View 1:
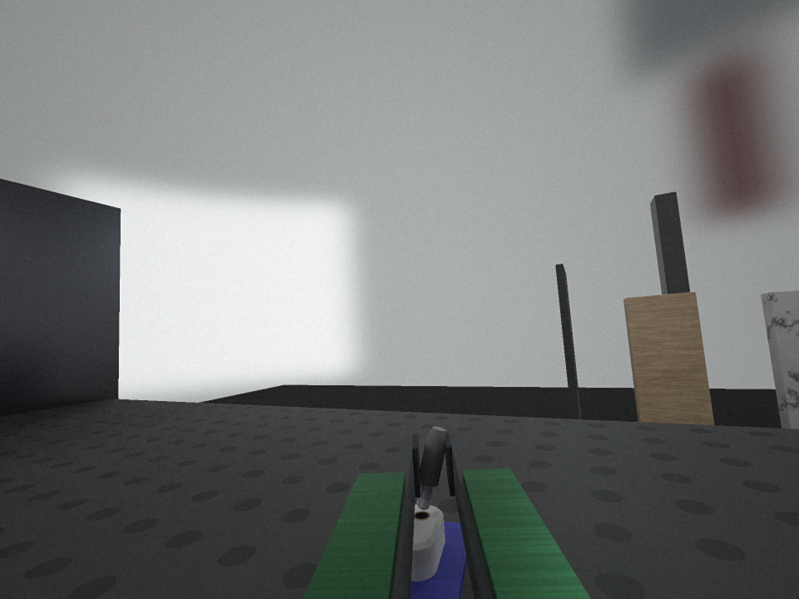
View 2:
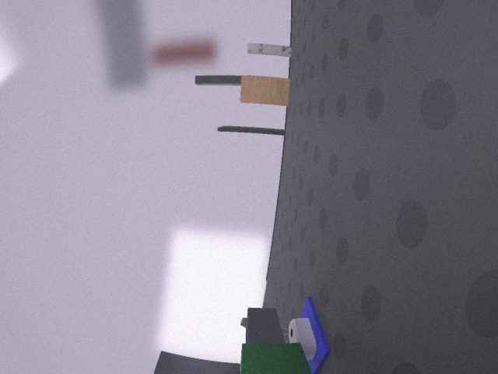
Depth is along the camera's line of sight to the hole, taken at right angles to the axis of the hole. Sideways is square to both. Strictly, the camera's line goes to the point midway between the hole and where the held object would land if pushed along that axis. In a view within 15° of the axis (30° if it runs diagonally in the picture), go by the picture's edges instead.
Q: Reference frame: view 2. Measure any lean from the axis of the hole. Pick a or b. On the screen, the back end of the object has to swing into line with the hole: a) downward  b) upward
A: a
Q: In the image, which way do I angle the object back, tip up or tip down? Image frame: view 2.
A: Tip up
